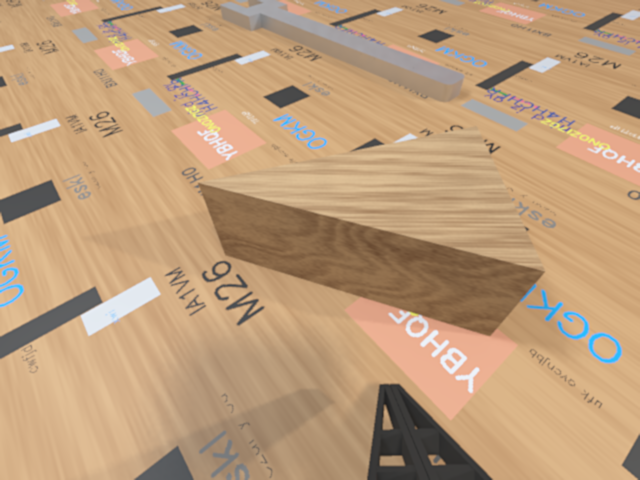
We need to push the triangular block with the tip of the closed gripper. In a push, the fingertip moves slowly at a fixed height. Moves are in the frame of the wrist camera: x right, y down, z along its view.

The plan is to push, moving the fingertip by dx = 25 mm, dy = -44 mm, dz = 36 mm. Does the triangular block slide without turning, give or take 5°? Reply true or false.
false

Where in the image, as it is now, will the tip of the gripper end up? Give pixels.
[434, 239]

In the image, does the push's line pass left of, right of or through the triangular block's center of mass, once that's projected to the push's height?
Right of it
